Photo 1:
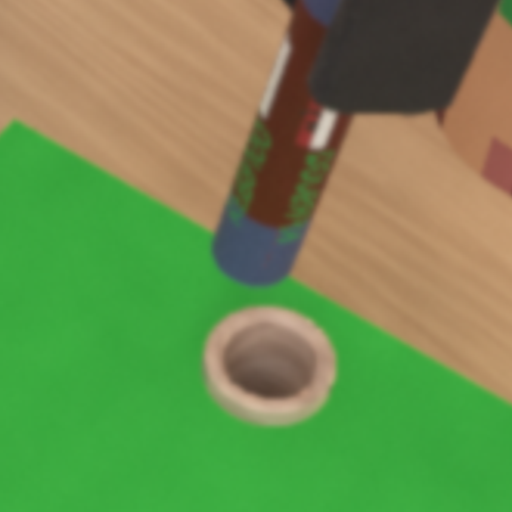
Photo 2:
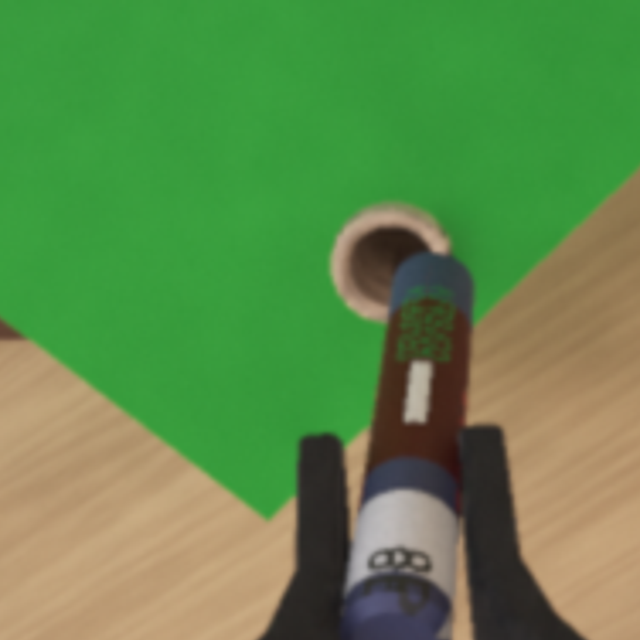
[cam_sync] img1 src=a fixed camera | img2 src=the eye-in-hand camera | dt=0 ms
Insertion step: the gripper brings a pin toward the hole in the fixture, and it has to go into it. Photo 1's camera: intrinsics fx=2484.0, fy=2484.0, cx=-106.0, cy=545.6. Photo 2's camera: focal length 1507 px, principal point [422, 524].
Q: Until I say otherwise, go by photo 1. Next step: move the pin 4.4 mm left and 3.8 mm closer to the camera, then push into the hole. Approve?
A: Not yet. That move goes the wrong way. Tilt the pin's back end 5° left, pivoting on its tip. Shift the pin 4.4 mm right and 3.8 mm closer to the camera. Then slide it straight in.
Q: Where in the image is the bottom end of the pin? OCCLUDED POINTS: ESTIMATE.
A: [250, 259]
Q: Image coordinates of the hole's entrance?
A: [270, 356]
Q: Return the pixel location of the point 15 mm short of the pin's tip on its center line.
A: [286, 165]
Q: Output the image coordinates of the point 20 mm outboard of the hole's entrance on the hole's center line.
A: [301, 236]
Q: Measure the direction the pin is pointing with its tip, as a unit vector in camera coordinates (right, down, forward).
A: [-0.11, 0.51, 0.85]
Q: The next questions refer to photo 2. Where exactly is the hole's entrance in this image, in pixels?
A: [391, 269]
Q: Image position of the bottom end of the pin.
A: [434, 284]
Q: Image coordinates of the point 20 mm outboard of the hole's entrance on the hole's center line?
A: [380, 347]
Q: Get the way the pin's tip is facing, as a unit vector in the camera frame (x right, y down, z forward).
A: [0.06, -0.61, 0.79]
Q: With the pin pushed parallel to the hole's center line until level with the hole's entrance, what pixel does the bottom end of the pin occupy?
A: [437, 247]
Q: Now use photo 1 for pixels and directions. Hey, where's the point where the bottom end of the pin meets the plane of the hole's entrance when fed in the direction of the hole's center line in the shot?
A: [236, 319]
